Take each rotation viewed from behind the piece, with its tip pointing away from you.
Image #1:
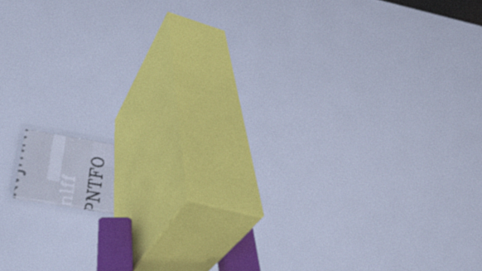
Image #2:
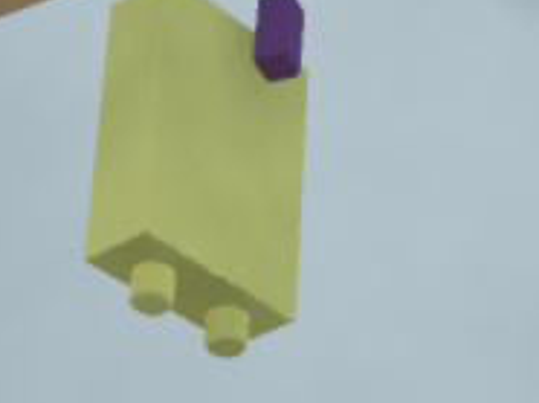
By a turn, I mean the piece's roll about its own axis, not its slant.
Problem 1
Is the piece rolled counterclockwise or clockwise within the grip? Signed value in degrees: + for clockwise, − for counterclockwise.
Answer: +20.4
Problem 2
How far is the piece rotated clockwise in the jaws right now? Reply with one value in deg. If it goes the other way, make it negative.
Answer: +20.4
